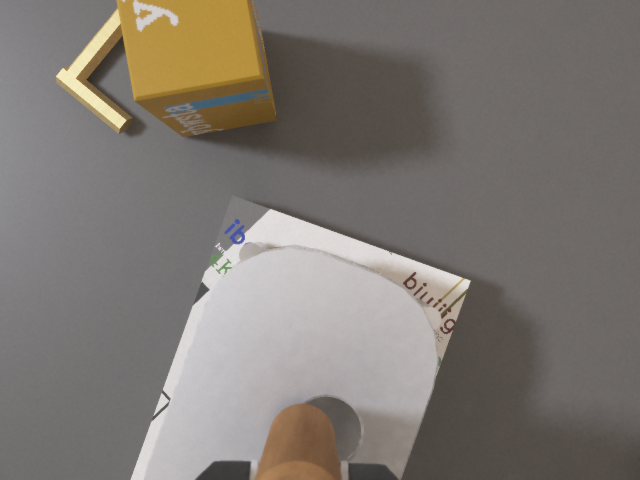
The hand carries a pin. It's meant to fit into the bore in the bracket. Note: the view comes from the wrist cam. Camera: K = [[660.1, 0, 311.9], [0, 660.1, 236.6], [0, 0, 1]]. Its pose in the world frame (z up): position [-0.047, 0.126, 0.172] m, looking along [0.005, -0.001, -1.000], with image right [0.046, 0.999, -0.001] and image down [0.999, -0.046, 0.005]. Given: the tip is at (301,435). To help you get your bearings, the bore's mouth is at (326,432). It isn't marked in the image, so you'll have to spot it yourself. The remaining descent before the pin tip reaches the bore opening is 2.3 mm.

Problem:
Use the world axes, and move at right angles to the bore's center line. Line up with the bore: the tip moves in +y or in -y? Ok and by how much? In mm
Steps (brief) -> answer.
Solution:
Move right ≈ 5.1 mm, along [0.04, 1.00, 0.00]
Move away from the camera ≈ 0.1 mm, along [1.00, -0.04, 0.00]
y: 5.1 × 1.0 + 0.1 × -0.04 = 5.1 mm
Answer: 5.1 mm +y

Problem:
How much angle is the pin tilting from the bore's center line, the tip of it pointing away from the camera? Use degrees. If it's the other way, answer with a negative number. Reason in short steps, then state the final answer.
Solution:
If it were straight, the pin would be seen about 17° from end-on
It's seen about 12° from end-on
Its tail end leans 17 - 12 = 5° toward the camera, so its tip points away from the camera
Answer: 5

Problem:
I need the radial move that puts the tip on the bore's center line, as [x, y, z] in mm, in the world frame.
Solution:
[0.3, 5.0, 0.0]

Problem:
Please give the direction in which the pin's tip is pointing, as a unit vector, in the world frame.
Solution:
[0.09, -0.01, -1.00]
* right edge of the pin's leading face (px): (327,435)
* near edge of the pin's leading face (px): (301,409)
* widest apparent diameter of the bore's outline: 70 px
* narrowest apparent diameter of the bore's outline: 69 px
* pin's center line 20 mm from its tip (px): (300,460)
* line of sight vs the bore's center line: 17°
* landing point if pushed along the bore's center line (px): (301,432)
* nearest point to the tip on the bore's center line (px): (326,435)
